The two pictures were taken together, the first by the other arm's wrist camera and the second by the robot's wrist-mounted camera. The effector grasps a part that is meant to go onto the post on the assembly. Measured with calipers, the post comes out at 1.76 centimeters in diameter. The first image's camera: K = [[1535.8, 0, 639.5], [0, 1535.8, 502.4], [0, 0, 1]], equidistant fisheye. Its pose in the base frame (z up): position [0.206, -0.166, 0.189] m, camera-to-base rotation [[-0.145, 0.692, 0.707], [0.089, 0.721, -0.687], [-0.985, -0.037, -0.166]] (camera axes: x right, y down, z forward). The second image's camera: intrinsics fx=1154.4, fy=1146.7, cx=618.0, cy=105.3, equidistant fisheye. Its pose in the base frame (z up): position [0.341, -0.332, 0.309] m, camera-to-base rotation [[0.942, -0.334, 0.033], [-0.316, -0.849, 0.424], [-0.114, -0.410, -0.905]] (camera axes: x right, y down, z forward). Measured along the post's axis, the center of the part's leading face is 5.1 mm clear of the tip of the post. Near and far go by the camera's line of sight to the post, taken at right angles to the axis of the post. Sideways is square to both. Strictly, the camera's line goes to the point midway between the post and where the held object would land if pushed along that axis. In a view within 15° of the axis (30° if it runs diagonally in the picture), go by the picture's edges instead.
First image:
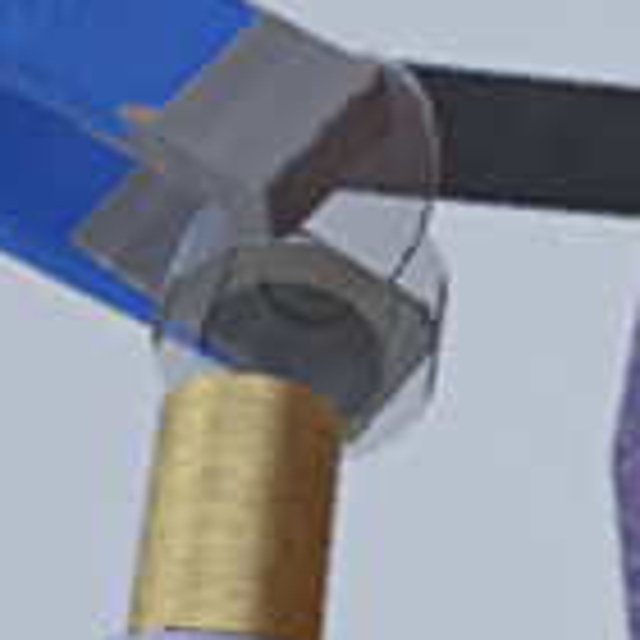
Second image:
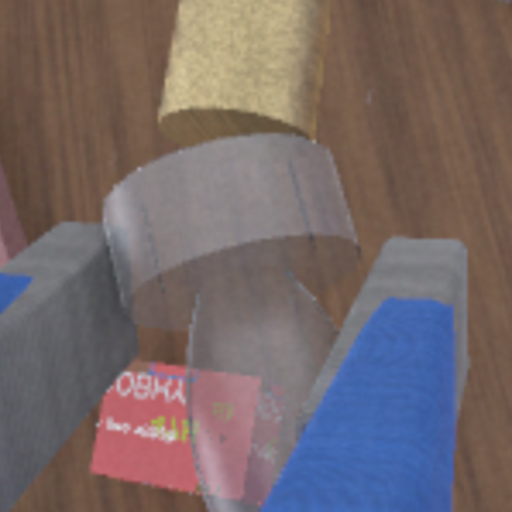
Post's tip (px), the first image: (252, 419)
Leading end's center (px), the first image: (291, 359)
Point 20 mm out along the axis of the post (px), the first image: (279, 239)
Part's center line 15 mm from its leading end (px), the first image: (317, 265)
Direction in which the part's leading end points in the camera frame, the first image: [0.00, 0.69, -0.72]
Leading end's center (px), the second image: (218, 189)
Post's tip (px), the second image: (235, 136)
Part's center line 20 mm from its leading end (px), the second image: (264, 356)
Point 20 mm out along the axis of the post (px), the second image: (213, 314)
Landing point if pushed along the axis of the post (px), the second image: (224, 146)
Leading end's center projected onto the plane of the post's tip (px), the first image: (285, 407)
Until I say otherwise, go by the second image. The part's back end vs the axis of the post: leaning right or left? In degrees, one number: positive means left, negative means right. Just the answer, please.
-20.4
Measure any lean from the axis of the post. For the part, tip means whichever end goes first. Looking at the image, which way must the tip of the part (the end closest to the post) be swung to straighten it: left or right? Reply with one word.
right
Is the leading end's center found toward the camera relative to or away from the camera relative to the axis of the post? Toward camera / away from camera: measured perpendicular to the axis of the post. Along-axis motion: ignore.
Away
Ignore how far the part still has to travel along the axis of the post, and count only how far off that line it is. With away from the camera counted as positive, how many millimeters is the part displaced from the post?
4 mm
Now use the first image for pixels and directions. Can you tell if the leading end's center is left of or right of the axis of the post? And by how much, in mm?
3 mm right
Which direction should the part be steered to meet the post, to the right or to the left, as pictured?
It should be steered to the left.
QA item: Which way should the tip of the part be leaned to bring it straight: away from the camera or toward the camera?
The tip should be leaned 21.4° away from the camera.
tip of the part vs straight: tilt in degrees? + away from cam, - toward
-21.4°
